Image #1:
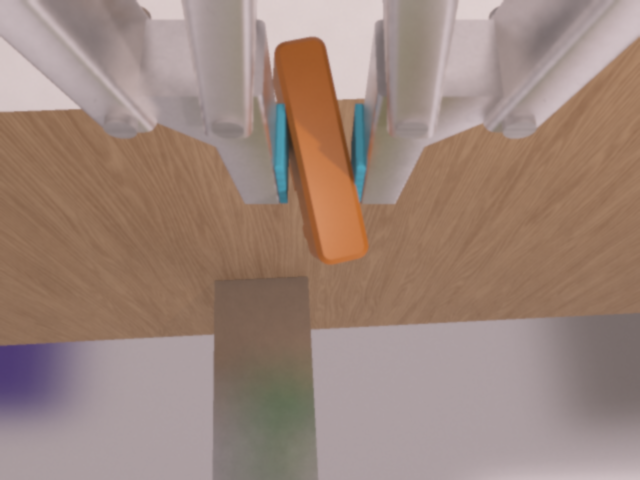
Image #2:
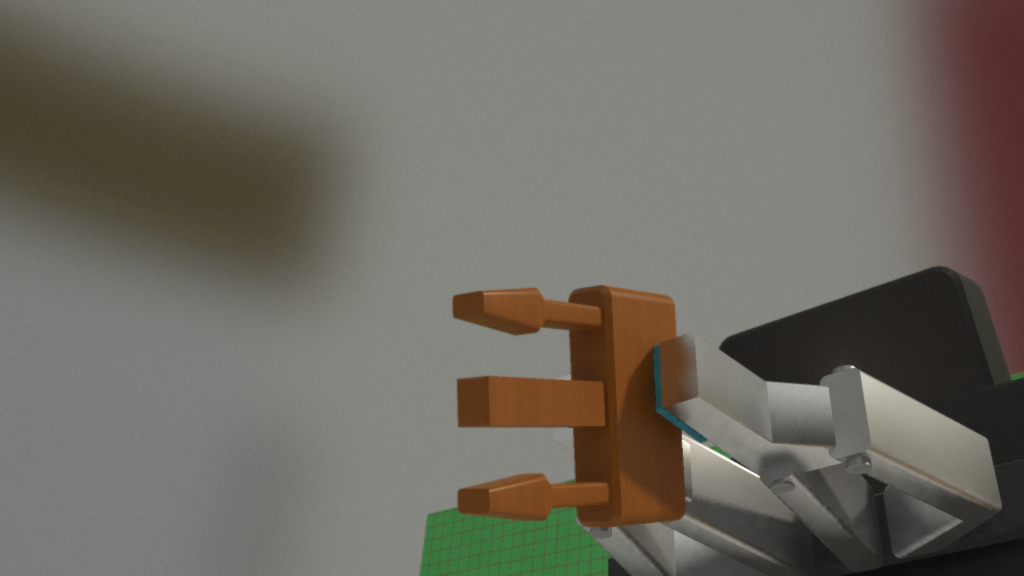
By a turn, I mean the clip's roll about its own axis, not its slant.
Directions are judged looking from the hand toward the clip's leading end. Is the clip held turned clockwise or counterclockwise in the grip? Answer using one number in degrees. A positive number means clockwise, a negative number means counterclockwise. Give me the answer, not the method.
-12

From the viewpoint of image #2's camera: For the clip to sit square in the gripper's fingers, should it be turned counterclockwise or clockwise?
Counterclockwise

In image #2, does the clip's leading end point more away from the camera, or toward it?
Toward

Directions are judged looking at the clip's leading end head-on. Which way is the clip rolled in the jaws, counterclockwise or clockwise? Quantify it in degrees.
12° clockwise
